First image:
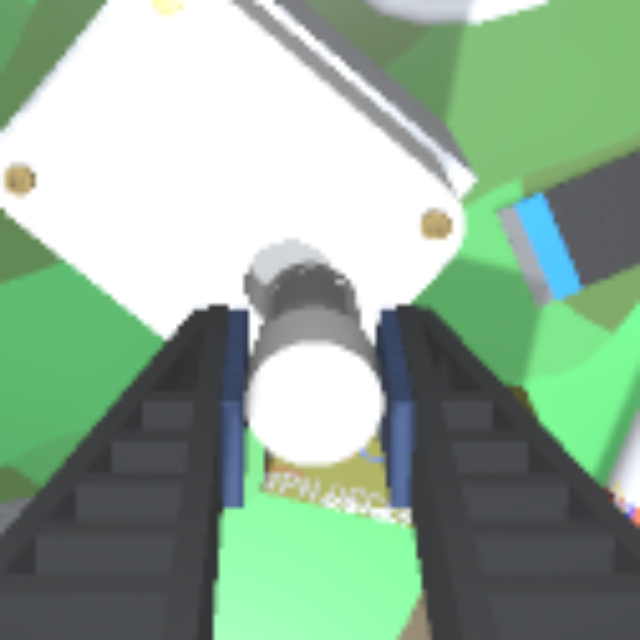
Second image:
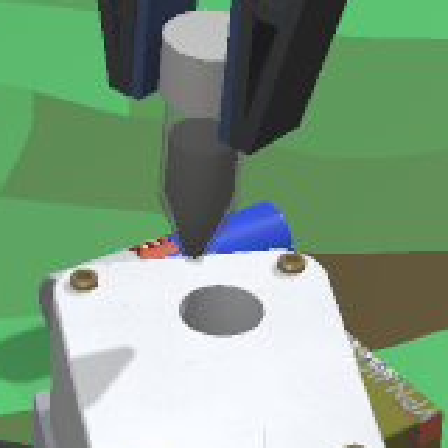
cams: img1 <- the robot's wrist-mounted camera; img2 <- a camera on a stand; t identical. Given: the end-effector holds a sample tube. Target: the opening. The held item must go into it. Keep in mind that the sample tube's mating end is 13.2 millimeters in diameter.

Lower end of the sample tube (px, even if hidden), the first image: (308, 276)
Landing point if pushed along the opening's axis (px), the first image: (307, 253)
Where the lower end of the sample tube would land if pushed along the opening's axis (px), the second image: (190, 317)
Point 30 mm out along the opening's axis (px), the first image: (291, 351)
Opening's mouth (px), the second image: (221, 310)
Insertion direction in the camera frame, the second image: [-0.07, 0.84, 0.54]
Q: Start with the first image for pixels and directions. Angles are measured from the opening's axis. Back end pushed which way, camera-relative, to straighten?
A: Toward the camera.
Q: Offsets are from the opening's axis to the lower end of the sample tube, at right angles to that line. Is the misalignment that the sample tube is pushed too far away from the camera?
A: No
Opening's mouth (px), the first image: (290, 283)
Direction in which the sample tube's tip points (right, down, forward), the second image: [-0.12, 0.87, 0.48]
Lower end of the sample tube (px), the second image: (193, 258)
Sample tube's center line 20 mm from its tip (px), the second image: (202, 151)
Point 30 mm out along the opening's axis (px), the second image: (228, 158)
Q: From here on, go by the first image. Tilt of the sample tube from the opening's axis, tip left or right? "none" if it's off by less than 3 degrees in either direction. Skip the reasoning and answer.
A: none
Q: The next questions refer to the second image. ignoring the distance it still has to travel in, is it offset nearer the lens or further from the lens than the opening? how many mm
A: nearer the lens, 2 mm
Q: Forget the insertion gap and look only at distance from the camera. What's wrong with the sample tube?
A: Too close to the camera.
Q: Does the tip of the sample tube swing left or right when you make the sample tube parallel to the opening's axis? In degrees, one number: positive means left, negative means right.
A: -3
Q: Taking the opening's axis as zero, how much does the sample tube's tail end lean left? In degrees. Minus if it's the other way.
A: -3
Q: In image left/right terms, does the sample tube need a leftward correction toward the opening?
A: No
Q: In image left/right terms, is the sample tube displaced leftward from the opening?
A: Yes
